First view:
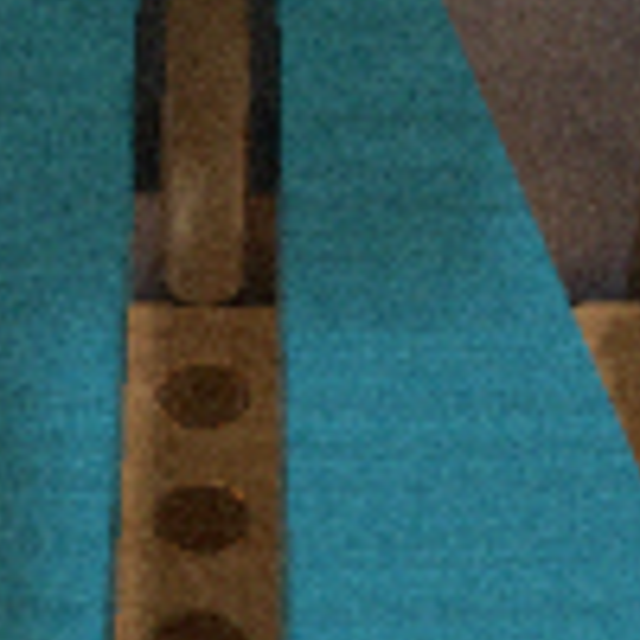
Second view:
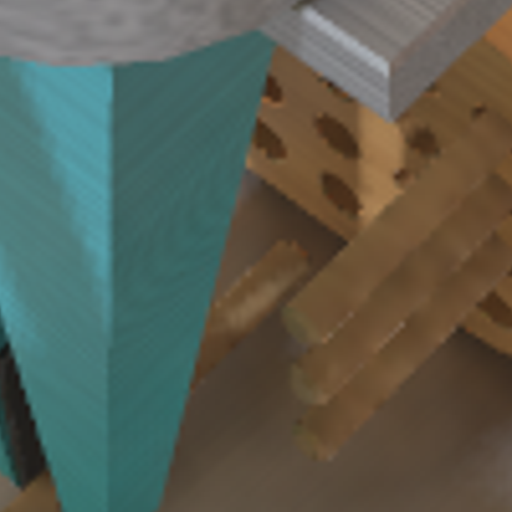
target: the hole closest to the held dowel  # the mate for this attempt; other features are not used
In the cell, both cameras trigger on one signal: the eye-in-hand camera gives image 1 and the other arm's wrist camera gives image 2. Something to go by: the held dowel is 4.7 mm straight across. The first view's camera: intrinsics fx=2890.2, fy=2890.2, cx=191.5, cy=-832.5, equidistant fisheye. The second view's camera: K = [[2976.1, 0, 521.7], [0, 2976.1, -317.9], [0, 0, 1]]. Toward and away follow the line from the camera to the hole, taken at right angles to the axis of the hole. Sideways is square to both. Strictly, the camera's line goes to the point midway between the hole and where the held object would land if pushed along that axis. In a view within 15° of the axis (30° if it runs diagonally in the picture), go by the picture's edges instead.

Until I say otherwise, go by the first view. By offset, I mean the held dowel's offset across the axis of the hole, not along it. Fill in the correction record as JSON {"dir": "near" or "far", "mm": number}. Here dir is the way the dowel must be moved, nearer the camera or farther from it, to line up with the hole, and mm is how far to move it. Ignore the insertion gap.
{"dir": "near", "mm": 3}
